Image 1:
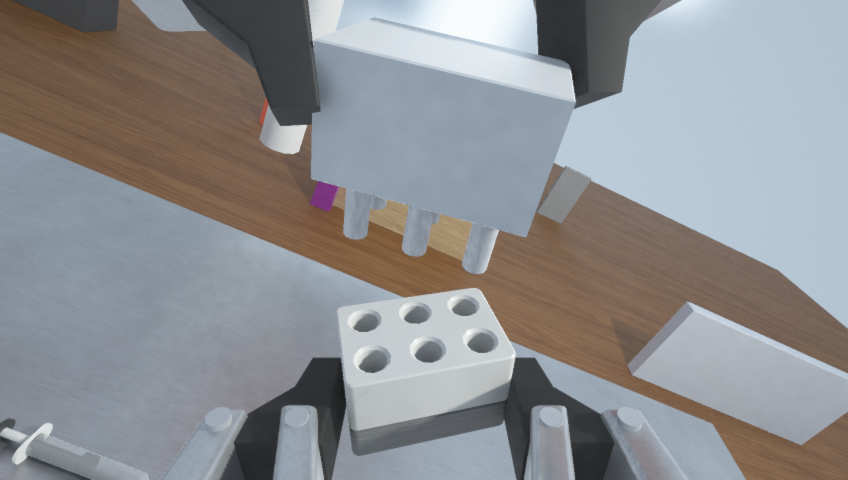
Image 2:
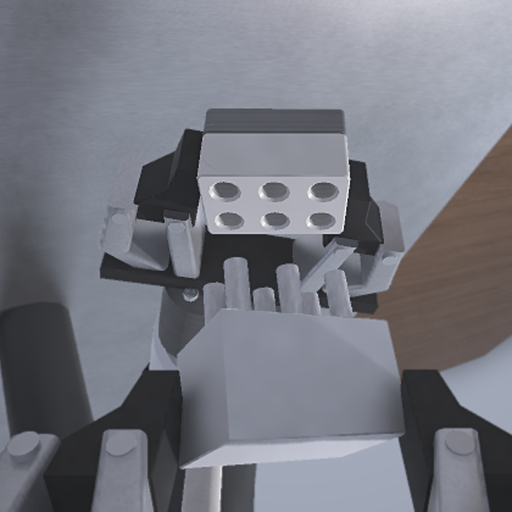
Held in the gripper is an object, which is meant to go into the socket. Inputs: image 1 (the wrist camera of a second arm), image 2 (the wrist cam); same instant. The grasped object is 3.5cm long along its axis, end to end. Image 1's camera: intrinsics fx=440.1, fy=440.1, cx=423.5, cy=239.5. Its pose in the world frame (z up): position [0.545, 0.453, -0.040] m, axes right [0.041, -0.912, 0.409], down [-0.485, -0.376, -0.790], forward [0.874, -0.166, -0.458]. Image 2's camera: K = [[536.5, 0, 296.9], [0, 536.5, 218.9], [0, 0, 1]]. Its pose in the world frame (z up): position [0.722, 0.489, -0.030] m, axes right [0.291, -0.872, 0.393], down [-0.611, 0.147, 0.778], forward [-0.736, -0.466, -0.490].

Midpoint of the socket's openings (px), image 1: (421, 329)
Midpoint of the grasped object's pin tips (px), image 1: (421, 232)
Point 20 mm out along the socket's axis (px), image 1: (422, 256)
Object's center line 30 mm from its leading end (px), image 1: (450, 85)
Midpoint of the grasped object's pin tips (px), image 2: (274, 280)
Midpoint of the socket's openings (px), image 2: (274, 207)
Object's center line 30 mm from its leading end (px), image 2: (291, 421)
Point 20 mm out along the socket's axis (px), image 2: (273, 275)
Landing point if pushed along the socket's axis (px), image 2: (276, 198)
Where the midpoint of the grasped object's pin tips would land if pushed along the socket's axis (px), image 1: (419, 318)

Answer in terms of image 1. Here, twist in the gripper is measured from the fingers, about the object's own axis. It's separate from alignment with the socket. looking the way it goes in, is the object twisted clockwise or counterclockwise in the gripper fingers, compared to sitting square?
clockwise

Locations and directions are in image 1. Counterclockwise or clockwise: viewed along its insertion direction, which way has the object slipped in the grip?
It has slipped clockwise in the grip.

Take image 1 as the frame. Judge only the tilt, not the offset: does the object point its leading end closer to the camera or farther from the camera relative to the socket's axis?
Farther

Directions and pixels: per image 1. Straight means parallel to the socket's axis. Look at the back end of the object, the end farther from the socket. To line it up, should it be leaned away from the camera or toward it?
Away

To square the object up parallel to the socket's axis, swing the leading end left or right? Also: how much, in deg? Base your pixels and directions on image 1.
Right, 8°

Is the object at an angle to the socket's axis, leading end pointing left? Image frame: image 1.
Yes

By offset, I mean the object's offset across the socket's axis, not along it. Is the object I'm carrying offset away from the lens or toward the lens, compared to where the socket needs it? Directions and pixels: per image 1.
It's offset away from the lens.

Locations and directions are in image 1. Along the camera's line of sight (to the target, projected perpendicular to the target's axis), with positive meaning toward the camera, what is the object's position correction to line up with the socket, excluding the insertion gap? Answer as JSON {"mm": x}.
{"mm": 3.6}

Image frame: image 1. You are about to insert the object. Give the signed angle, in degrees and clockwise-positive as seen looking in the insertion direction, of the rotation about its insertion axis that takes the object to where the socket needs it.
-28°

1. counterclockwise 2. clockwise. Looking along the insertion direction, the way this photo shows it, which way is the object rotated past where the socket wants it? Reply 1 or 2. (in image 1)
2
